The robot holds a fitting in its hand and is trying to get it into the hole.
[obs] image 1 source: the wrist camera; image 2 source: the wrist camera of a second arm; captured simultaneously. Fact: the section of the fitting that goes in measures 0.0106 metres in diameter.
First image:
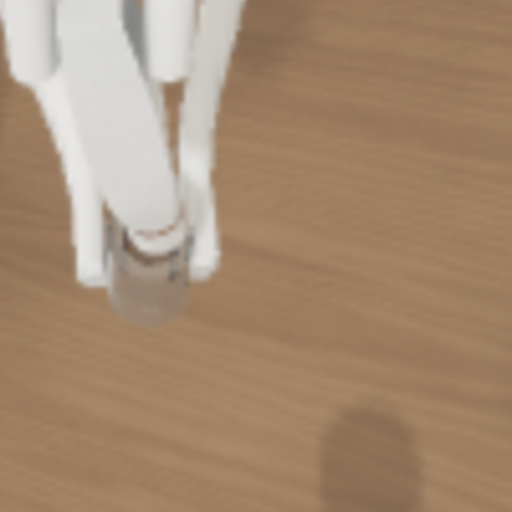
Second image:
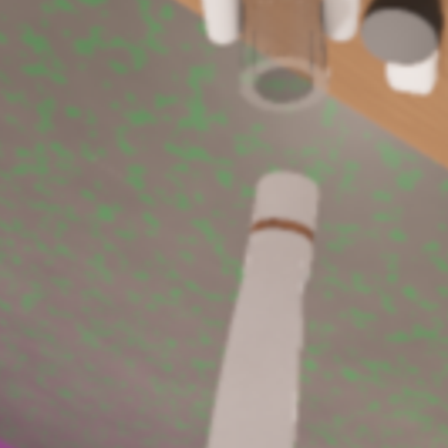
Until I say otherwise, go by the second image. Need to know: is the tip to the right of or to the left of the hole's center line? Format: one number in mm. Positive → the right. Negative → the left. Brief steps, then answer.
Tip at [288, 185], hole at [283, 85]
Gap along the axis ≈ 17.7 mm
Pushed straight in, it lands at [286, 105]
Its miss has a component of 1.9 px to the right
Scale that way ≈ 5.34 px/mm
Offset = 1.9 / 5.34 = 0.4 mm
=> +0.4
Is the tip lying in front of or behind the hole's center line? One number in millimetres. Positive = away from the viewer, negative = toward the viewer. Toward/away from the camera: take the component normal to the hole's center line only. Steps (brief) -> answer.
The second image: tip at [288, 185], hole at [283, 85]
The first image: tip at [158, 226], hole at [150, 238]
Let g be the gap along the axis, d the offset away from the second image's camera, and s the offset to the right in the second image
s ≈ 0.4 mm
In the second image it looks 17.7 mm out along the axis: 0.79 g + 0.61 d = 17.7
In the first image it looks 2.3 mm out along the axis: 0.43 g - 0.89 d + 0.13 s = 2.3
Solving: g = 17.7 mm, d = 6.0 mm
=> +6.0
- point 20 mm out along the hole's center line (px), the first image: [152, 189]
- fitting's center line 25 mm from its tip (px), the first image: [140, 168]
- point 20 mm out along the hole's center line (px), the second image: [286, 179]
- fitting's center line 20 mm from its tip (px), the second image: [273, 297]
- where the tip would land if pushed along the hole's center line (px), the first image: [155, 268]
